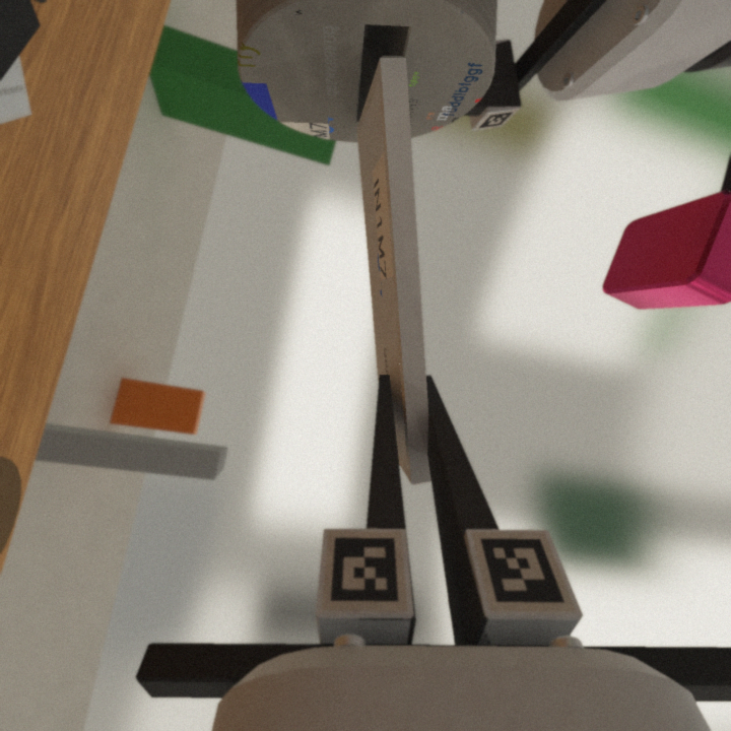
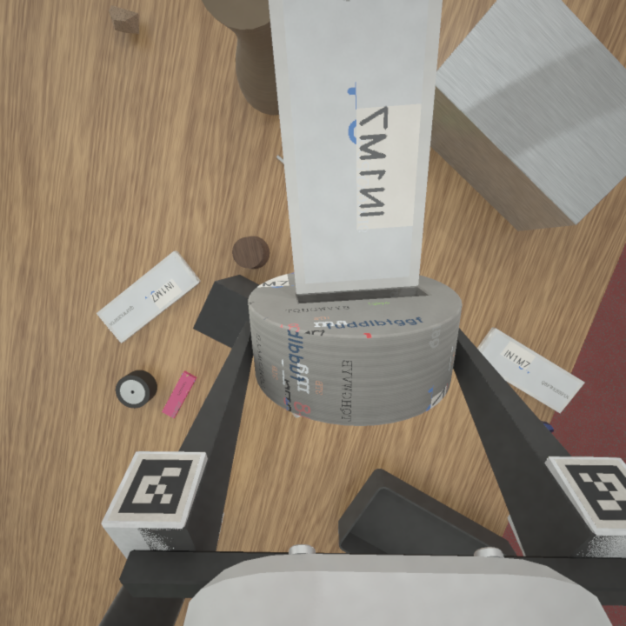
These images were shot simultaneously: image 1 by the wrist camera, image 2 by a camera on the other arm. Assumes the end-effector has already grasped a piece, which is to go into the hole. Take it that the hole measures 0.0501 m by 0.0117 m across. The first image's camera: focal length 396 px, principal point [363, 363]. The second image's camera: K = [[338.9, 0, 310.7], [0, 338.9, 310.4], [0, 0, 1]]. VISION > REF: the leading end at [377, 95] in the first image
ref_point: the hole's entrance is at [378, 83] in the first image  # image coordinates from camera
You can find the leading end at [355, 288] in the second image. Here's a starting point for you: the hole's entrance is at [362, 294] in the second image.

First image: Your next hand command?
Tilt the piece's rear end 5° left and 4° toward the camera, pivoting on its leading end. Turn it 6° counterclockwise, as seen from its rear end. Move the piece 2.4 mm toward the camera. Then guide it straight in.

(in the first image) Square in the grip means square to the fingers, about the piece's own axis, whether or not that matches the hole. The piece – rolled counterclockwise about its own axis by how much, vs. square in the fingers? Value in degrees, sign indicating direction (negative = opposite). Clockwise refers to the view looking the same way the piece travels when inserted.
-9
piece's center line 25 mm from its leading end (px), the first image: [383, 175]
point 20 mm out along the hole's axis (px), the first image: [377, 148]
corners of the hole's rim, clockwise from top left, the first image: [364, 25], [409, 28], [386, 122], [356, 121]
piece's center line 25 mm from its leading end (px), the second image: [355, 223]
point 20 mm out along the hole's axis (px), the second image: [363, 242]
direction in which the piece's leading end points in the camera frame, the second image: [0.07, 0.89, 0.46]
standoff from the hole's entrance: 2.3 mm
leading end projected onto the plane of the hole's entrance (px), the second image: [355, 294]
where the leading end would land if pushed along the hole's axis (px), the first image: [377, 88]
